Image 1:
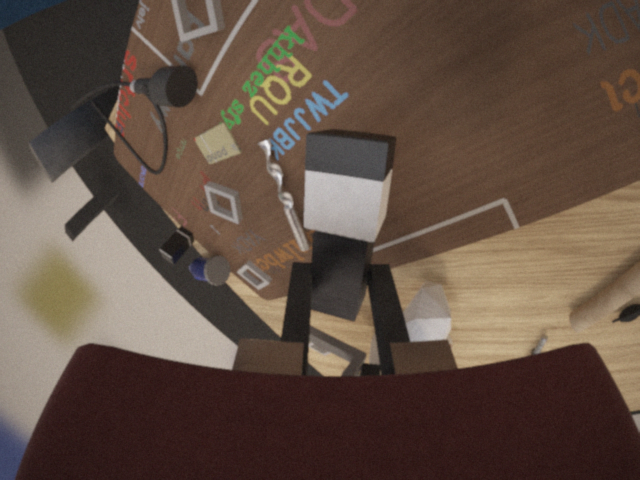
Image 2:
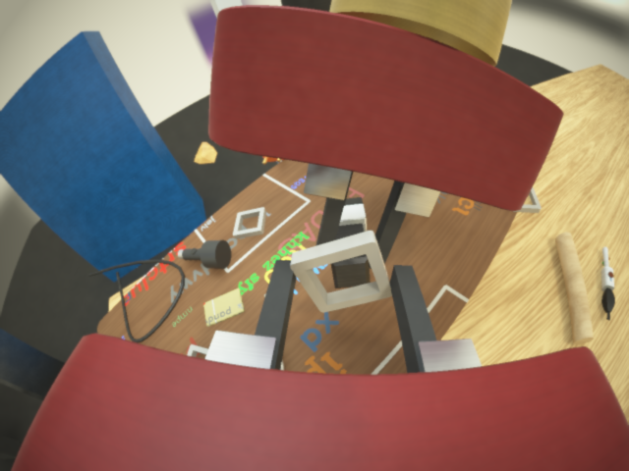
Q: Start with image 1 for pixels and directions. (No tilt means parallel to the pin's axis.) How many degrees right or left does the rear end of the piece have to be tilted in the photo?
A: 2° left.
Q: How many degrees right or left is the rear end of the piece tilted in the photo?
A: 2° right.
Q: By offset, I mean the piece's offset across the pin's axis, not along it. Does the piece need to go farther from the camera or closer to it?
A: Farther from the camera, by 17 mm.
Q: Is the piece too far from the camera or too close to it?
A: Too close to the camera, by 17 mm.
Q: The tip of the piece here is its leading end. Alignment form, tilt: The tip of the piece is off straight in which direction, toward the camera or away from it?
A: The tip is off straight by 8° toward the camera.
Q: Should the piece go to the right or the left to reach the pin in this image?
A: The right
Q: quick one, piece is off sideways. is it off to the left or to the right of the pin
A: to the left
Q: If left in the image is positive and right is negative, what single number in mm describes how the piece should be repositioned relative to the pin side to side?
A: -7 mm
